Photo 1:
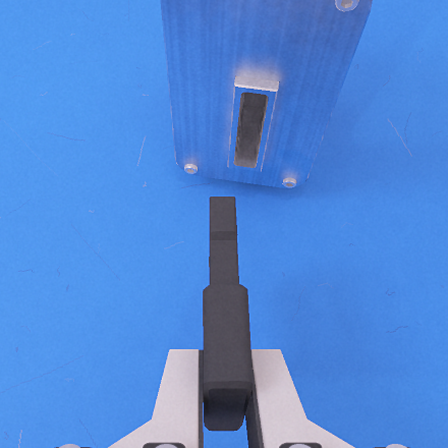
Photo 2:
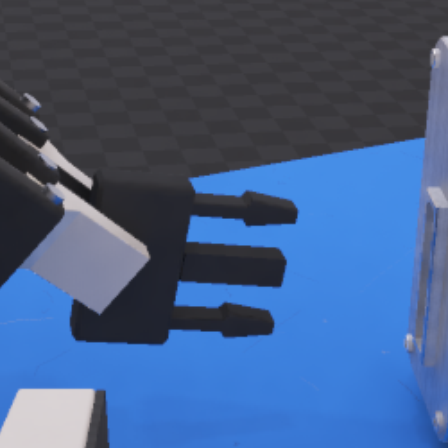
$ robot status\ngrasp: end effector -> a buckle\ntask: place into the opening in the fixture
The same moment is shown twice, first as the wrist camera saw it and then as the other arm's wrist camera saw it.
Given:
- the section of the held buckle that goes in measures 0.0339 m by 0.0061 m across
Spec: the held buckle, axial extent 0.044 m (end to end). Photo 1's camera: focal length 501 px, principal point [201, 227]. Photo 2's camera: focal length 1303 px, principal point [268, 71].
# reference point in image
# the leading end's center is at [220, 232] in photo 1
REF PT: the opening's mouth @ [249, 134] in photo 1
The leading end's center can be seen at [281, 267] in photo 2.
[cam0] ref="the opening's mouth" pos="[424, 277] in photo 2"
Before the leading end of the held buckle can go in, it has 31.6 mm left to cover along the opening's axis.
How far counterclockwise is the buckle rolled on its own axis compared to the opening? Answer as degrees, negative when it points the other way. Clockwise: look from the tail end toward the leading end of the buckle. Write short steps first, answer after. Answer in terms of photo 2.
Across its leading end, its midline runs from [268, 328] to [294, 204]
Matched to the opening, that would run from [268, 328] to [295, 205]
So it's rolled about 1° counterclockwise
=> 1

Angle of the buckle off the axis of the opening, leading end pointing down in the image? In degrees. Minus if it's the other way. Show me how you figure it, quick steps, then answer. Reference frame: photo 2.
Leading end at [281, 267]
20 mm back along its center line: [194, 262]
If it were straight, that would be at [191, 267]
The difference has a component of 5.4 px up in the image
At about 4.61 px/mm, that's 5.4 / 4.61 = 1.2 mm
Its tail end leans asin(1.2 / 20) = 3° that way, so its leading end points down in the image
=> 3

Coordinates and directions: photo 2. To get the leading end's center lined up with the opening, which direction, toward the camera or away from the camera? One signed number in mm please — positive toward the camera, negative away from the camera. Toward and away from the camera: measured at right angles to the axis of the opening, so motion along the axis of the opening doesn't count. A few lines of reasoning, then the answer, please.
Photo 2: leading end at [281, 267], opening at [424, 277]
Photo 1: leading end at [220, 232], opening at [249, 134]
Let g be the gap along the axis, d the offset away from photo 2's camera, and s the offset downward in photo 2
s ≈ -2.0 mm
In photo 2 it looks 31.4 mm out along the axis: 0.98 g + 0.22 d = 31.4
In photo 1 it looks -3.4 mm across the axis (right is positive): -0.89 d + 0.46 s = -3.4
Solving: g = 31.4 mm, d = 2.8 mm
=> 2.8

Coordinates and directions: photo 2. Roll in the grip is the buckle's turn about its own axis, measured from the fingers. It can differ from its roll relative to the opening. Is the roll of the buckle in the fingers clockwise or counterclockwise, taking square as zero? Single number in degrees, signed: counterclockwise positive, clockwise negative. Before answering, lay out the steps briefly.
Across its leading end, its midline runs from [268, 328] to [294, 204]
Square in the fingers, that would run from [268, 328] to [295, 205]
So it's rolled about 1° counterclockwise
=> 1

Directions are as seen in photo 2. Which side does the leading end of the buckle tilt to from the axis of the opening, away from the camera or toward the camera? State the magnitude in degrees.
away, 12°

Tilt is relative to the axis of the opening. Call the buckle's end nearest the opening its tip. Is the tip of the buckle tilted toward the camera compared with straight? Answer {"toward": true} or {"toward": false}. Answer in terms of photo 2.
{"toward": false}
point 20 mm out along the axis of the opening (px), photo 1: [239, 195]
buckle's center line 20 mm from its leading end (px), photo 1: [222, 304]
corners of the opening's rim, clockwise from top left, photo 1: [241, 91], [269, 95], [255, 168], [233, 165]
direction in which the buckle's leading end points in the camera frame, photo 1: [0.00, -0.84, 0.55]
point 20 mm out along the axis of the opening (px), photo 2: [335, 277]
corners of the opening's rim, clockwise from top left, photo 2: [427, 198], [434, 211], [420, 354], [414, 338]
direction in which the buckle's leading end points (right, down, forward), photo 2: [0.95, 0.11, 0.30]
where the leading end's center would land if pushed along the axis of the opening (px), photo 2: [421, 267]
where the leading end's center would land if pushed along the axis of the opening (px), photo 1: [237, 131]

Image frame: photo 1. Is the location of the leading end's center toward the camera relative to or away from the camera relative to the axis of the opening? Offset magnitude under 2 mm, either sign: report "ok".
ok
